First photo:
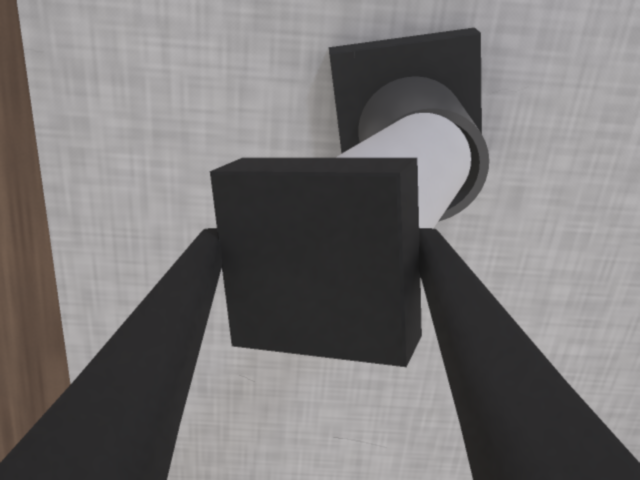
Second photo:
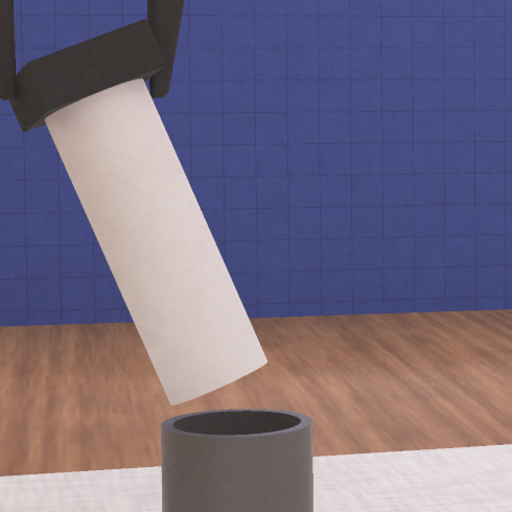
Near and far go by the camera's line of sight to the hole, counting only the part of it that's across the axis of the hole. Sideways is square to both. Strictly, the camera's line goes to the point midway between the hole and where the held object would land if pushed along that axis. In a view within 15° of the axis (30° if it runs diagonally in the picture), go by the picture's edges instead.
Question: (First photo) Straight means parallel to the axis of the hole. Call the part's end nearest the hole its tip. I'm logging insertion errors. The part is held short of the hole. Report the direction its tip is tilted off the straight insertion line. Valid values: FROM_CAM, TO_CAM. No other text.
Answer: FROM_CAM
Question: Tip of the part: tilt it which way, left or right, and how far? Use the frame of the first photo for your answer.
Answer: 15° to the left
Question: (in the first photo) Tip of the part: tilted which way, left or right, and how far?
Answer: 15° to the right
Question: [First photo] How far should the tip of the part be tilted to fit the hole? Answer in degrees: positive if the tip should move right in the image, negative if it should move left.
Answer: -15°
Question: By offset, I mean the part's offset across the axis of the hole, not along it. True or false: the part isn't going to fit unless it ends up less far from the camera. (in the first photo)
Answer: False
